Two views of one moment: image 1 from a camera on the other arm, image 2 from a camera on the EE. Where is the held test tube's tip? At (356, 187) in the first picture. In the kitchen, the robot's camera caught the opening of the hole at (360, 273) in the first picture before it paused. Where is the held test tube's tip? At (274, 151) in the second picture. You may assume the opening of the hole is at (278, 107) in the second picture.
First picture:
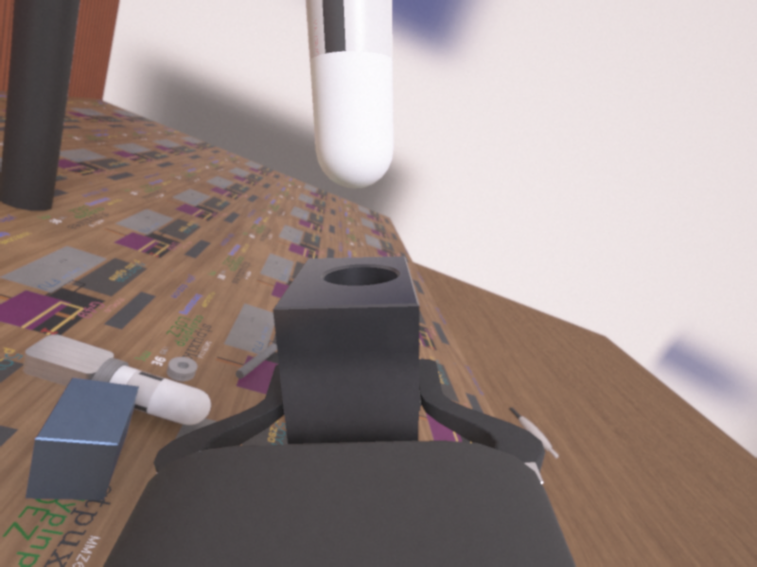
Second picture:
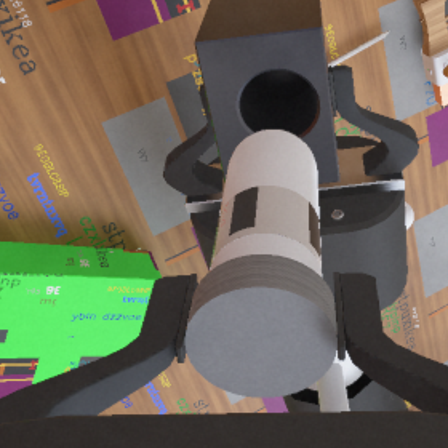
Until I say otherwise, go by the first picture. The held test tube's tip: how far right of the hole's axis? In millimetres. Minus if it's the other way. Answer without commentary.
-0.4
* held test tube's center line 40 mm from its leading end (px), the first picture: (350, 50)
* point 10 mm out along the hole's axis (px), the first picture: (359, 245)
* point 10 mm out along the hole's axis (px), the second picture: (277, 121)
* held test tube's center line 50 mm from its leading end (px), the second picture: (266, 263)
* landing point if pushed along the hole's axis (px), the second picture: (277, 107)
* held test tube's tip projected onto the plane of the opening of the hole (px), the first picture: (359, 273)
